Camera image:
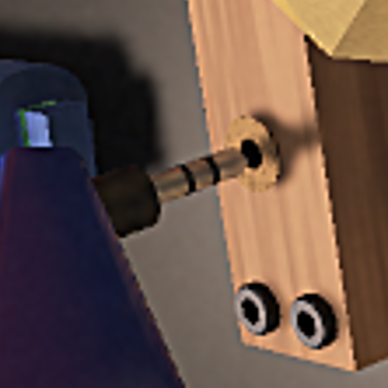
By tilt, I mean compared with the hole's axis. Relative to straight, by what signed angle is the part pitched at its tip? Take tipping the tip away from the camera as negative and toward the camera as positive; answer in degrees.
+5°
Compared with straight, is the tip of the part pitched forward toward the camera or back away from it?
The tip is pitched forward toward the camera.
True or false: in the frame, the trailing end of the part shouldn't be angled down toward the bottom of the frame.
True
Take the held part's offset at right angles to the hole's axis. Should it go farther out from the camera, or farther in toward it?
Farther out from the camera, 1.0 mm.
